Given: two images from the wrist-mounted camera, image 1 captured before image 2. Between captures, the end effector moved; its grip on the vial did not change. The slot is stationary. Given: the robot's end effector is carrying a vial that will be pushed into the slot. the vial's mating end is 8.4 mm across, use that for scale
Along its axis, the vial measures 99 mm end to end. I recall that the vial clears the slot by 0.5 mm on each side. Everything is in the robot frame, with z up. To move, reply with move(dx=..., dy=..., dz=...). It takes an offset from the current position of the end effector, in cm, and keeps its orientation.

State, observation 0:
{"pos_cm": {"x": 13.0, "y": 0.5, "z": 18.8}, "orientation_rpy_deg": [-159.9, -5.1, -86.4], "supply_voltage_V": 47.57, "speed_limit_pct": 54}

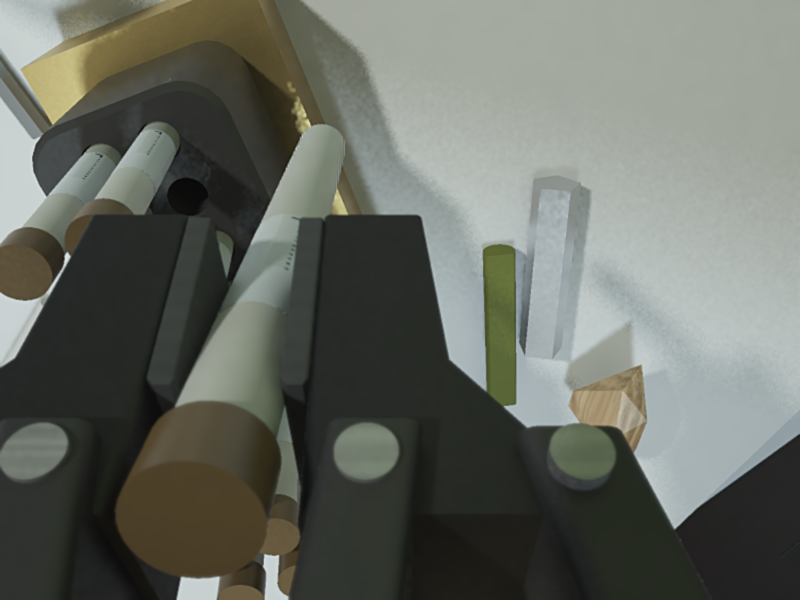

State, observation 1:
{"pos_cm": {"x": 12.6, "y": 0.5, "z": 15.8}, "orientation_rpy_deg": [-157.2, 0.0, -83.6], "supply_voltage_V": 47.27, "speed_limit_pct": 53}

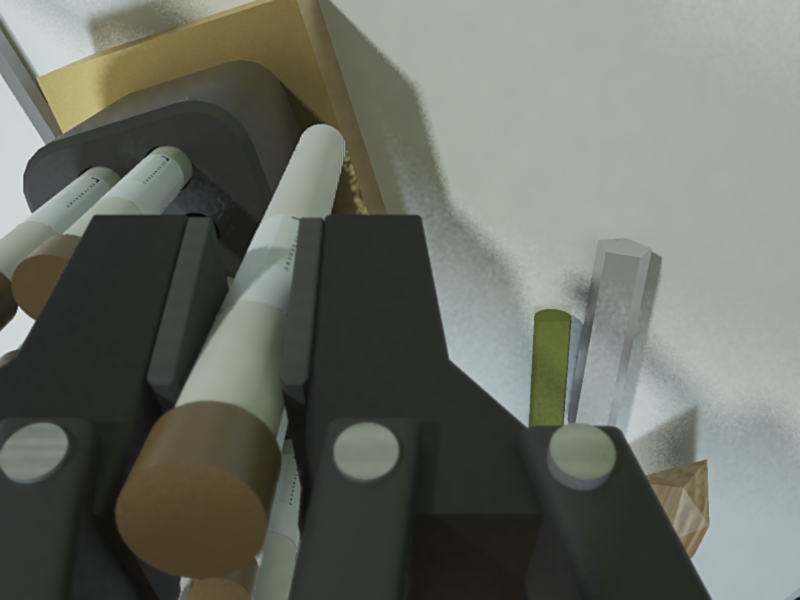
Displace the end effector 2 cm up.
move(dx=0.0, dy=0.0, dz=2.0)

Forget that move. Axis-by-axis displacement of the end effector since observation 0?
{"x": -0.4, "y": 0.0, "z": -3.0}
